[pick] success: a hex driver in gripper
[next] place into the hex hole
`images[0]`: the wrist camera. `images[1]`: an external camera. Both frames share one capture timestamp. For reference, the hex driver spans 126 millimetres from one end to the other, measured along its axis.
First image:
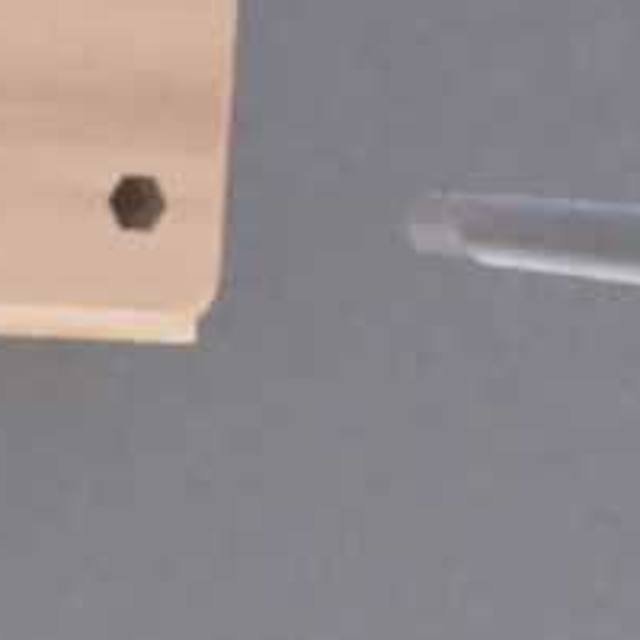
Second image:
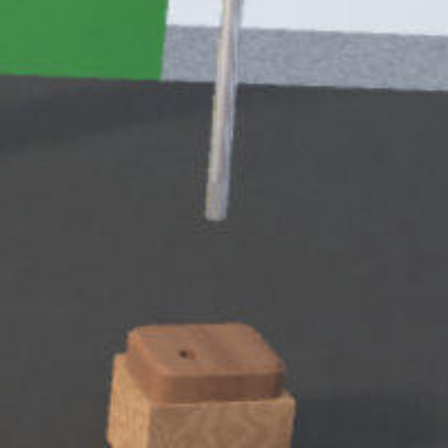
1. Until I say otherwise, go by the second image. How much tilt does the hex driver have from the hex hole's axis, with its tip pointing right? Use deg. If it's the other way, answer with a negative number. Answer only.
2

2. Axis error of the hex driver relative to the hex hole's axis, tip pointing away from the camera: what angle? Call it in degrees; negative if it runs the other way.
0

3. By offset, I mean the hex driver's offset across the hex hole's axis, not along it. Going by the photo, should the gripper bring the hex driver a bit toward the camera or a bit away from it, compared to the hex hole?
A bit away from the camera, 7.8 mm.

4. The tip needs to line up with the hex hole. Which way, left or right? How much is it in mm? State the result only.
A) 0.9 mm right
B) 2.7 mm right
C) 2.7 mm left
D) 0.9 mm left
C

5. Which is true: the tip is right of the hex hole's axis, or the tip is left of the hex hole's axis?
Right

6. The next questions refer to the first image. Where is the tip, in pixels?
[430, 222]

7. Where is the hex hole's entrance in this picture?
[137, 202]

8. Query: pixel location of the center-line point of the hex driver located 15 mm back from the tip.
[523, 232]

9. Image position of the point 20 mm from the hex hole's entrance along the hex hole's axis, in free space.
[226, 206]

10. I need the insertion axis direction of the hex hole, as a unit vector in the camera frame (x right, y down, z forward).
[-0.45, -0.05, 0.89]

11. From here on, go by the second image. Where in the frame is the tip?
[215, 218]

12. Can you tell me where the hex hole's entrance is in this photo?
[189, 354]

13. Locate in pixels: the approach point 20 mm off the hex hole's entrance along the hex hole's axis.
[197, 283]

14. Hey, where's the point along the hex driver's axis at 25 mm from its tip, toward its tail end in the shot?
[223, 120]

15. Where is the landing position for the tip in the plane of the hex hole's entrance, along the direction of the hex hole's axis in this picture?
[198, 368]

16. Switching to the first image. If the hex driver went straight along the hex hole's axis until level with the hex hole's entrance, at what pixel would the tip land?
[222, 212]

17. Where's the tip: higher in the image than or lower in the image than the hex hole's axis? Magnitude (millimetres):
Lower, 0.6 mm

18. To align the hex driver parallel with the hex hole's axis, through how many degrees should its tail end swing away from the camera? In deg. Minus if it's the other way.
1
